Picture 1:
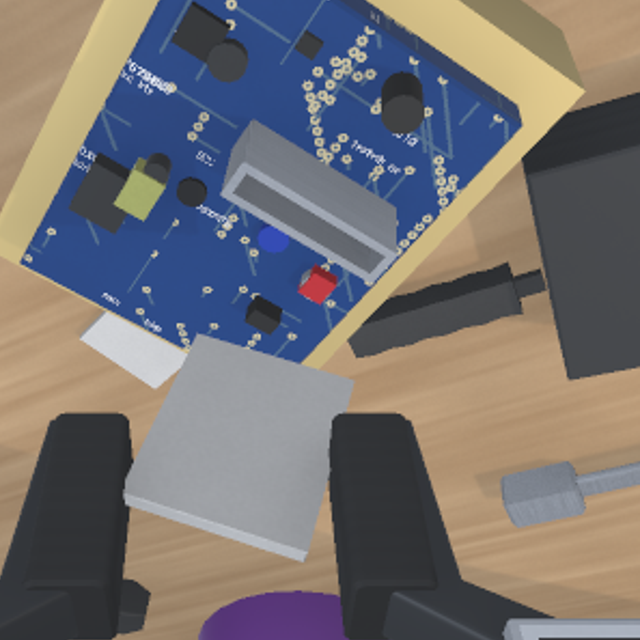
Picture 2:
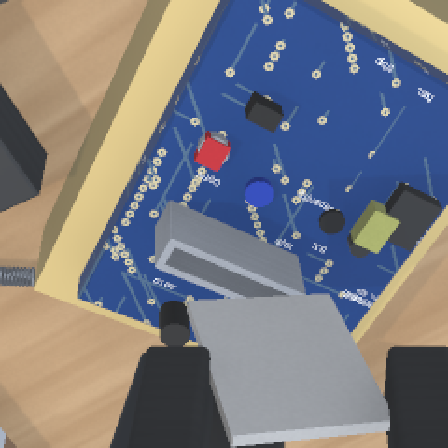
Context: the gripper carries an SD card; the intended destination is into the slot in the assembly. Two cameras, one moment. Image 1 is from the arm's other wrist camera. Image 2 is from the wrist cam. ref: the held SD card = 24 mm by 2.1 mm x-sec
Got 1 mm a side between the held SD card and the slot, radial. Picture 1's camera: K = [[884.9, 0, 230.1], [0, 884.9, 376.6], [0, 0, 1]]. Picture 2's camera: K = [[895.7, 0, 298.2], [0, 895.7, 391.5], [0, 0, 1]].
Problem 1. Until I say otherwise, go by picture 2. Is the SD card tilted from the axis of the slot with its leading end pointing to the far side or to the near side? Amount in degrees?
Near side, 1 deg

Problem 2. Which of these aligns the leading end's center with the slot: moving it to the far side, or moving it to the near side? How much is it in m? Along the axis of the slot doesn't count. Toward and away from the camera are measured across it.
Far side, 0.0099 m

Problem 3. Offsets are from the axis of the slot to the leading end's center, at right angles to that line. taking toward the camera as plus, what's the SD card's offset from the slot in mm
+9.9 mm

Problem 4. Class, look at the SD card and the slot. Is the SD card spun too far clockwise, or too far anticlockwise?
anticlockwise

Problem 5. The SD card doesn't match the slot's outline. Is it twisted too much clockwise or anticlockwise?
anticlockwise

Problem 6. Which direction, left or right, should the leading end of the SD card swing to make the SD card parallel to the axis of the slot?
Right

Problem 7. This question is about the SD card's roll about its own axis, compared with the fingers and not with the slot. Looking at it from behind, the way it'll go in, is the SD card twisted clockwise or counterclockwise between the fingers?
clockwise

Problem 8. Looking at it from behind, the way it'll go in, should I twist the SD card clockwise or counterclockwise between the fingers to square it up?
counterclockwise
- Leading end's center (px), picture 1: (274, 360)
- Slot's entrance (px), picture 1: (310, 225)
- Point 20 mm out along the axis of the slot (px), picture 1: (302, 304)
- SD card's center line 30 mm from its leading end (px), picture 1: (215, 515)
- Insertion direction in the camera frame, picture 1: [0.12, -0.68, 0.73]
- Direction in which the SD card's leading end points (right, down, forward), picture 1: [0.28, -0.65, 0.71]
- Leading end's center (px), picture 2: (259, 301)
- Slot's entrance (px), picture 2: (232, 281)
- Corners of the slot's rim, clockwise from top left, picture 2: (174, 247), (297, 298), (286, 313), (164, 264)
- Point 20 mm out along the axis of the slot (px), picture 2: (240, 347)
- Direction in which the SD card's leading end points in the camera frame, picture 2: [-0.28, -0.65, 0.71]
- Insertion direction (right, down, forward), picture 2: [-0.12, -0.66, 0.74]
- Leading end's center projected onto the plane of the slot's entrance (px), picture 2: (249, 233)
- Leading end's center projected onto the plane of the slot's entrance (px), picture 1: (285, 276)

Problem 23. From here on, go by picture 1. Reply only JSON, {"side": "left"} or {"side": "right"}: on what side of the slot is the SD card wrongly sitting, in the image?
{"side": "left"}

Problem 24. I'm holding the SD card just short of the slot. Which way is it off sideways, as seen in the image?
Left.
